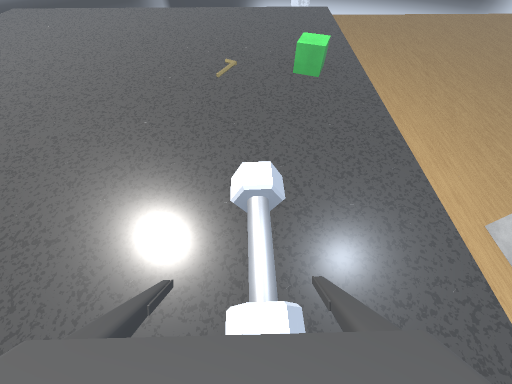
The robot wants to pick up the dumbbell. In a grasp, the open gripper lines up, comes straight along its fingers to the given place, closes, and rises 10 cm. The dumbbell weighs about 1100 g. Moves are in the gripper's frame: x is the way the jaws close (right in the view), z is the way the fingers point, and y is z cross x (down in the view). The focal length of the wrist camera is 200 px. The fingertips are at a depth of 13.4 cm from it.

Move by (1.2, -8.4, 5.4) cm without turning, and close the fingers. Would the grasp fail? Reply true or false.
true
